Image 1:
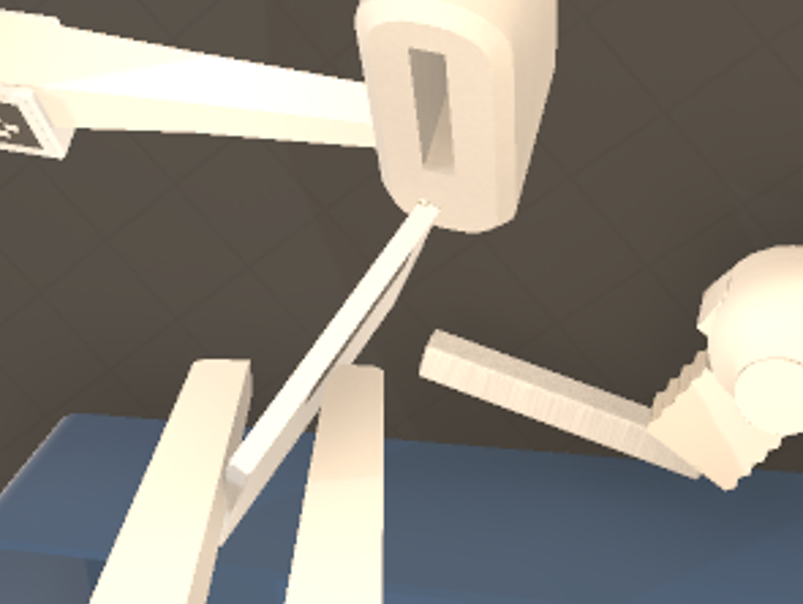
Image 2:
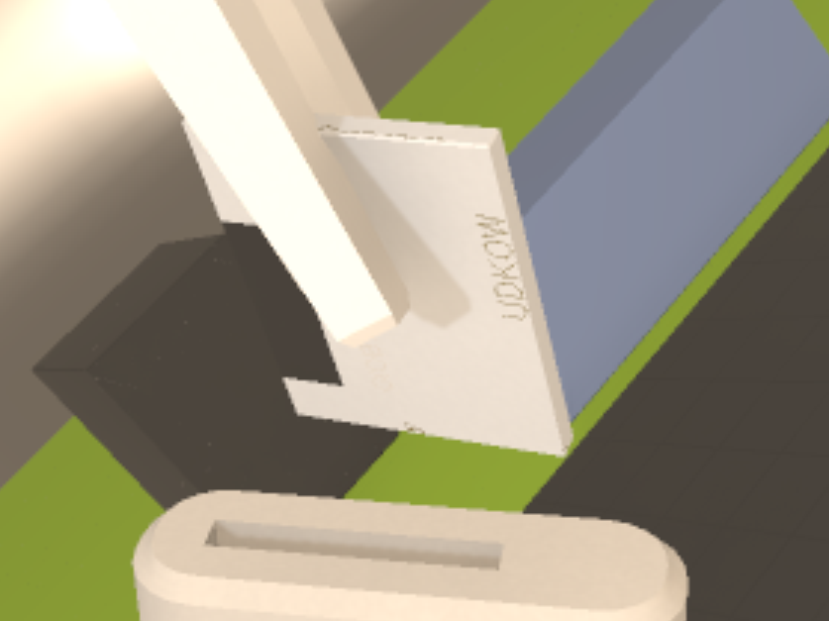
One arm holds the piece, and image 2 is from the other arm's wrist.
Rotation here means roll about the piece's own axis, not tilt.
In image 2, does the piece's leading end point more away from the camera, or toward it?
away
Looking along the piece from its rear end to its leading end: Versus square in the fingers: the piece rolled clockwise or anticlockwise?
clockwise
